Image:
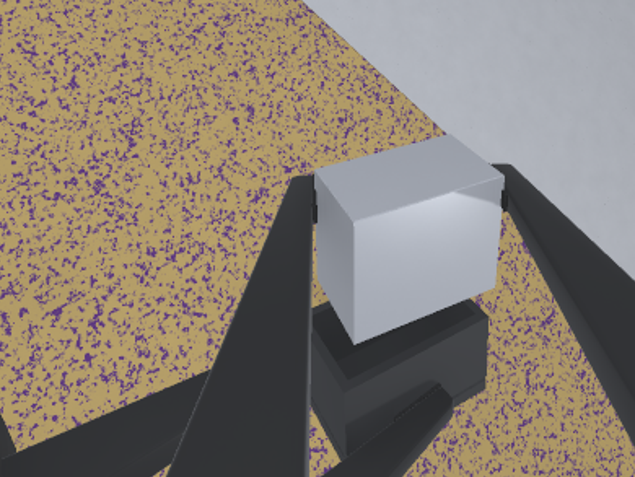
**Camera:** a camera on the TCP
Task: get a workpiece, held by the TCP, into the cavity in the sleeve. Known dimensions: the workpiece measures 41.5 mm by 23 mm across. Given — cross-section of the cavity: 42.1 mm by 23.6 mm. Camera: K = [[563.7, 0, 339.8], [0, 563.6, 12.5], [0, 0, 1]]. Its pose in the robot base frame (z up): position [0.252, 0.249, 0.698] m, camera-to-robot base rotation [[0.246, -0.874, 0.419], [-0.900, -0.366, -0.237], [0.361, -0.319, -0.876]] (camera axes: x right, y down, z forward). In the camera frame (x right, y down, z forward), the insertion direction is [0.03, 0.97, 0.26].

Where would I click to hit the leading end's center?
(405, 284)
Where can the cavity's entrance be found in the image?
(391, 315)
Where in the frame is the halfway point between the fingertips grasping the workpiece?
(401, 175)
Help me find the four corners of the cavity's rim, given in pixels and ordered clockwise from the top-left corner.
(307, 317), (425, 265), (475, 313), (347, 380)
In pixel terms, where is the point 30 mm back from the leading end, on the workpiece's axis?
(407, 187)
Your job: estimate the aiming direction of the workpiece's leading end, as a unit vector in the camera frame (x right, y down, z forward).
[0.01, 0.95, 0.30]
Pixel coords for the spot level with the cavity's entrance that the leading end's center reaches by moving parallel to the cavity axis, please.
(405, 333)
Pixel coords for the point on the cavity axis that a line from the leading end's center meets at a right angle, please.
(390, 267)
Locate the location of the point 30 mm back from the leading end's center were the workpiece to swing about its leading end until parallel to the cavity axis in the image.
(404, 184)
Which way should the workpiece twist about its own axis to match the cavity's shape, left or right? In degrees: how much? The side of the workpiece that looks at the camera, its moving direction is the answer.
right, 4°
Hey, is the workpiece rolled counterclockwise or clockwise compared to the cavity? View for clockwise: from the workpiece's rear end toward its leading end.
clockwise
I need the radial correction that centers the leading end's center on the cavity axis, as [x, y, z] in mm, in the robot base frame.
[3.2, 2.0, -6.2]
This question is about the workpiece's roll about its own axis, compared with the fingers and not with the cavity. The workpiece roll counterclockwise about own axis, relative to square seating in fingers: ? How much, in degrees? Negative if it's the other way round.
+22
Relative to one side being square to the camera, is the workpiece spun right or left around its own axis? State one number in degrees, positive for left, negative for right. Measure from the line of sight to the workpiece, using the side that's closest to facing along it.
-32
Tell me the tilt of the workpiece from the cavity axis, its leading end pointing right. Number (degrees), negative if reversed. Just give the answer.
-1
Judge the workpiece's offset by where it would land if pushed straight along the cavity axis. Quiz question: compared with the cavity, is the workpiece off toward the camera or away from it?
Toward it
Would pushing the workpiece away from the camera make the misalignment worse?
No
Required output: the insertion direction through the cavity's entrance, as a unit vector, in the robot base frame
[-0.73, -0.45, -0.52]
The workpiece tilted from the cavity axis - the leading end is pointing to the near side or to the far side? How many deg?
far side, 2°
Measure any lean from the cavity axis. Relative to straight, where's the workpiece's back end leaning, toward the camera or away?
It's leaning toward the camera.
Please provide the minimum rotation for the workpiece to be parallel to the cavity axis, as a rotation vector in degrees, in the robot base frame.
[-1, 2, 0]
